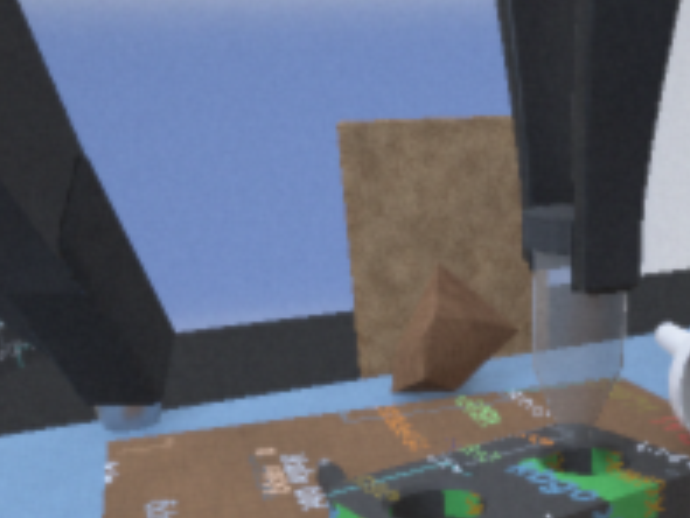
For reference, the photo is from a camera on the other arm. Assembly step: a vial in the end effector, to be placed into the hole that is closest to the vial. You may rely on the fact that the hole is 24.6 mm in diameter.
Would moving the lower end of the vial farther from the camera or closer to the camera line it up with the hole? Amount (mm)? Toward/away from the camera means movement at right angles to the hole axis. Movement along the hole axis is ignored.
Unclear from this view: somewhere between 4.0 mm closer and 8.0 mm farther. A closer look or another angle would help.
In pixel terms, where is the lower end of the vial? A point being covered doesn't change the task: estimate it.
(574, 442)
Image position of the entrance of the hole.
(586, 457)
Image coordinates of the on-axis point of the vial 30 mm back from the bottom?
(578, 331)
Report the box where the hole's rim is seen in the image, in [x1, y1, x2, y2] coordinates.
[541, 443, 631, 473]
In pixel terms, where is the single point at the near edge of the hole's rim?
(586, 473)
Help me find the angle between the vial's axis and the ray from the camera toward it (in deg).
70.0 degrees
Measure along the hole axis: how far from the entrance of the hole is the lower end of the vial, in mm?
4.4 mm
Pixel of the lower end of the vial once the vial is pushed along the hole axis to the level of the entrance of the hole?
(574, 457)
